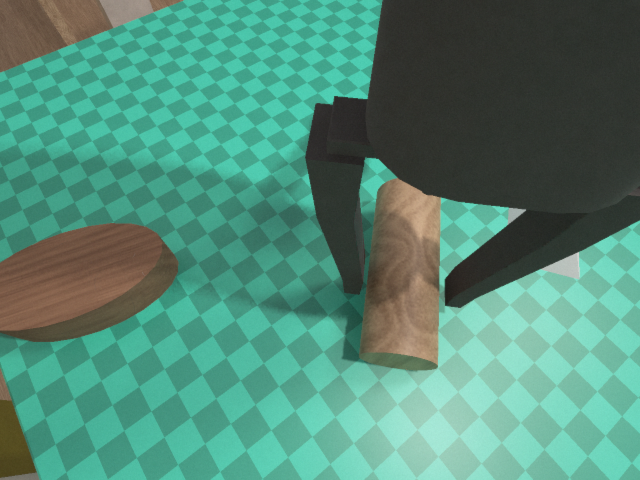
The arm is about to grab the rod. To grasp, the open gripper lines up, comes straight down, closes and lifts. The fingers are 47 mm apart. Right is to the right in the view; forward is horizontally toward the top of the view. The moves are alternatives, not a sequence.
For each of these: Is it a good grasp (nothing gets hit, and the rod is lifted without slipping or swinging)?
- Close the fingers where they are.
Yes.
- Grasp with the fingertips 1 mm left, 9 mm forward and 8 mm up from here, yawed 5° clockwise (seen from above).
Yes.
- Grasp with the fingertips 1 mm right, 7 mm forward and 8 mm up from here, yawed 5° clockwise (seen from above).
Yes.
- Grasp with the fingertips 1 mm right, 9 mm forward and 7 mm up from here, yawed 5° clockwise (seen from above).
Yes.
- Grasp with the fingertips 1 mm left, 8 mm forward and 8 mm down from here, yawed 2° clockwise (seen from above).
Yes.
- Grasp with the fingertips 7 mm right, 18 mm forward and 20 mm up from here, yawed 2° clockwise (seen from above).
No.
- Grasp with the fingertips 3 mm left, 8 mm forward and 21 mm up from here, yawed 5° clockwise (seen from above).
No.
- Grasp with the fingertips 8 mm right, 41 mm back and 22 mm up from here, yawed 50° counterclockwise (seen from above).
No.
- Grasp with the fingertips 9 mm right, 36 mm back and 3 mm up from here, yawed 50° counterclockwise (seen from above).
No.
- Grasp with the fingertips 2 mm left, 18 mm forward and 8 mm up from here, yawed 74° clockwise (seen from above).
No.
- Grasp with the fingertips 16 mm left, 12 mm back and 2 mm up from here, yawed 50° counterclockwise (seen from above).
No.
